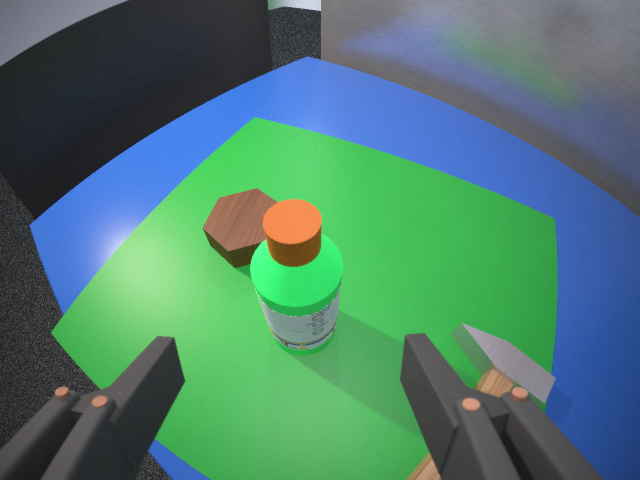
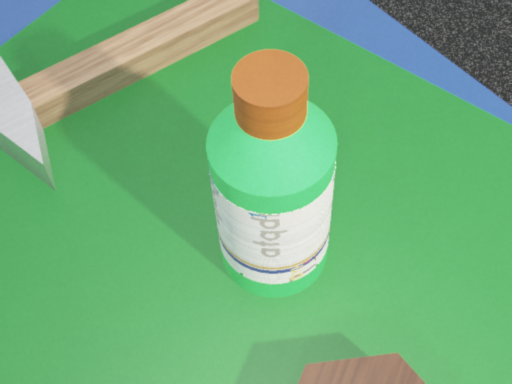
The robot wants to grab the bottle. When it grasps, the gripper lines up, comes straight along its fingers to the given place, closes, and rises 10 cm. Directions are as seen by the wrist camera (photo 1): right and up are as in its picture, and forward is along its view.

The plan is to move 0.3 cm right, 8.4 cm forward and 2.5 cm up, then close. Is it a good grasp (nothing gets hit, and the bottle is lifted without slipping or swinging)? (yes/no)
yes

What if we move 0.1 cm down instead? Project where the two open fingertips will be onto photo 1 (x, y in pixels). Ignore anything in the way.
(180, 363) and (402, 362)

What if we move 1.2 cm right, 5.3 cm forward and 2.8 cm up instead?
(239, 275) and (400, 271)

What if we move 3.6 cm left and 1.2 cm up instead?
(104, 322) and (305, 330)

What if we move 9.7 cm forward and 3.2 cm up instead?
(238, 261) and (366, 258)
